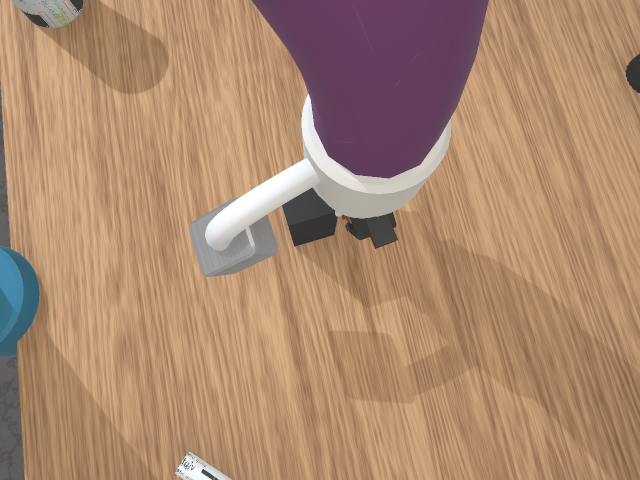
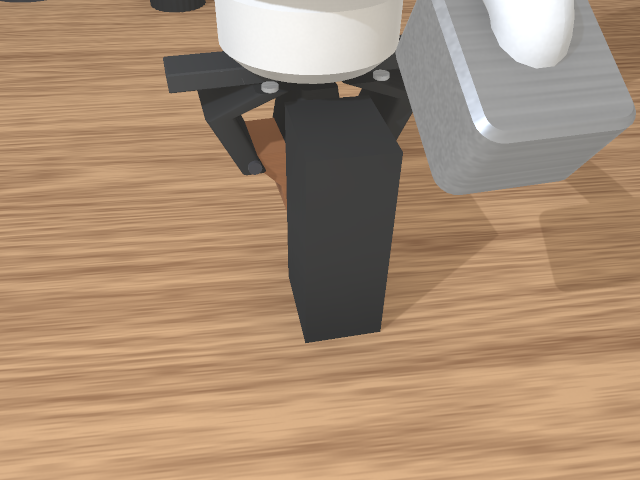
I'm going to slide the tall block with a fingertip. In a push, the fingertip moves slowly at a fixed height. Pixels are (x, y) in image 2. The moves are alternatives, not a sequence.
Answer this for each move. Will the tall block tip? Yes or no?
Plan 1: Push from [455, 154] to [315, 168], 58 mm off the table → Yes
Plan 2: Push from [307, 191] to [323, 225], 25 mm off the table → No
